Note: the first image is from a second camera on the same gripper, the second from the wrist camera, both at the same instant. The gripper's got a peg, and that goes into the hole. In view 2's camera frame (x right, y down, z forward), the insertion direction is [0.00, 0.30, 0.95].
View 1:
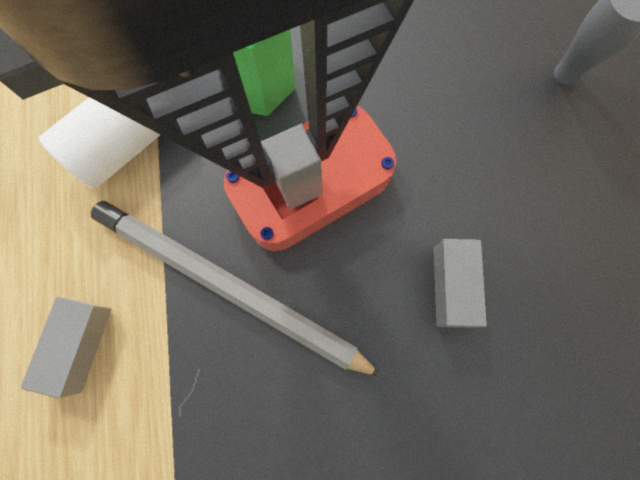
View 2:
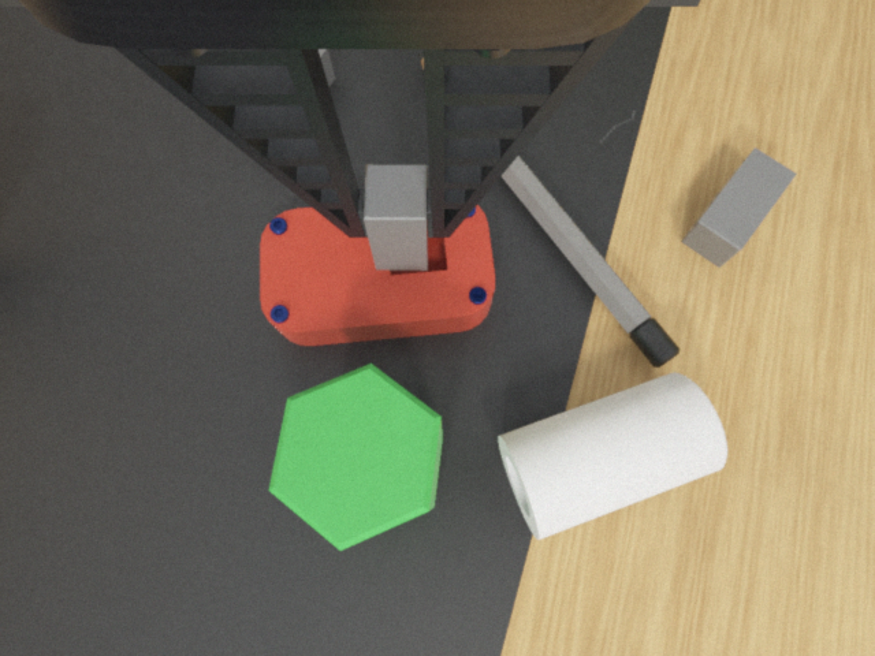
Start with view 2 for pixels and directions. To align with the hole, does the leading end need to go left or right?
Right
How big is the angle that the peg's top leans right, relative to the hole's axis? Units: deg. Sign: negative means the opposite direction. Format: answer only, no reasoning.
1.4
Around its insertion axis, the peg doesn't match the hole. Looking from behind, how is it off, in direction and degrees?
Clockwise by 5.6°
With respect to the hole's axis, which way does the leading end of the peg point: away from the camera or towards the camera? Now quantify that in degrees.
Away, 1.1°
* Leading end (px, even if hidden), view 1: [298, 186]
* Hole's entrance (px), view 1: [289, 192]
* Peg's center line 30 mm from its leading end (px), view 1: [291, 154]
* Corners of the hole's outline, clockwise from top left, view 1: [260, 185], [296, 165], [318, 198], [281, 220]
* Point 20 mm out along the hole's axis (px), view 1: [285, 172]
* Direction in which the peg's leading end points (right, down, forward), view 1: [0.01, 0.25, 0.97]
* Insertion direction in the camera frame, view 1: [-0.02, 0.25, 0.97]
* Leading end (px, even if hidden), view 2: [402, 247]
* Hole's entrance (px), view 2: [416, 246]
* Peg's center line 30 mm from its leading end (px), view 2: [396, 196]
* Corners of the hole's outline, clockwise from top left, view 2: [386, 223], [442, 218], [447, 270], [390, 275]
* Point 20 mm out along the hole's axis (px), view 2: [412, 213]
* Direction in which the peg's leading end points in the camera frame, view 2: [-0.02, 0.29, 0.96]
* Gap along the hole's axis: 0.4 mm
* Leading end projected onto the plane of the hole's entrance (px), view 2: [402, 247]
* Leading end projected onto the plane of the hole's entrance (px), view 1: [298, 186]
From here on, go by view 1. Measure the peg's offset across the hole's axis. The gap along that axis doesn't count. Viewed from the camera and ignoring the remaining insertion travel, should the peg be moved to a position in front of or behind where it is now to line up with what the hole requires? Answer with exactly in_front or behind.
in_front
